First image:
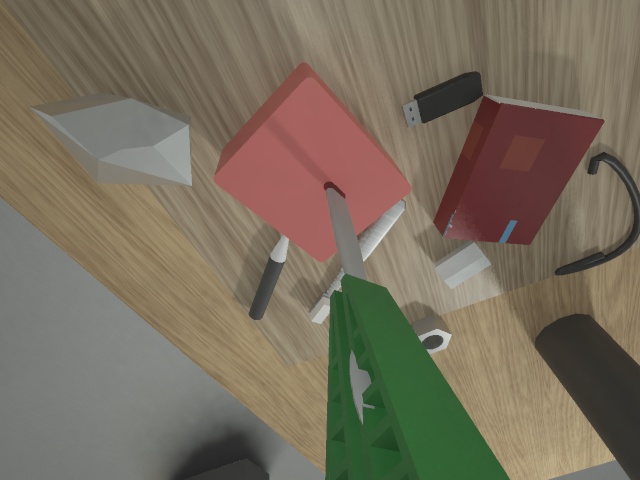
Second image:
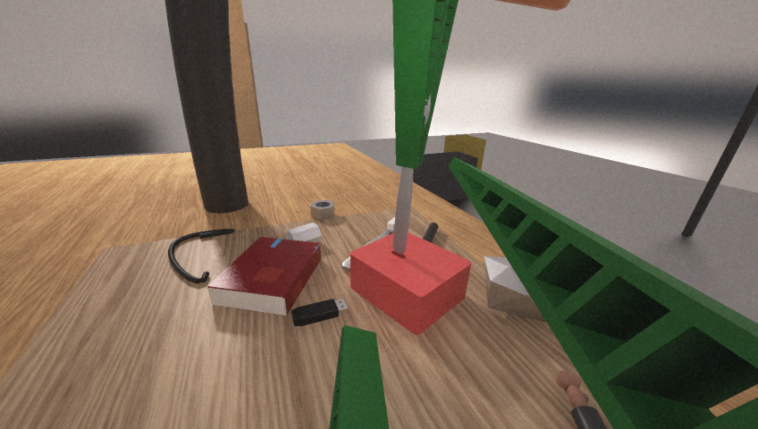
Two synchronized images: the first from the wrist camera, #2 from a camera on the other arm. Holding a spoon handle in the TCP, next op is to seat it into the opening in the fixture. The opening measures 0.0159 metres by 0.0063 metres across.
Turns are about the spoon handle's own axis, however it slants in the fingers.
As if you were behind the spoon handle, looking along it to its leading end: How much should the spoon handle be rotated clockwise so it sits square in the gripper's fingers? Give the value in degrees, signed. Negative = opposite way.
-18
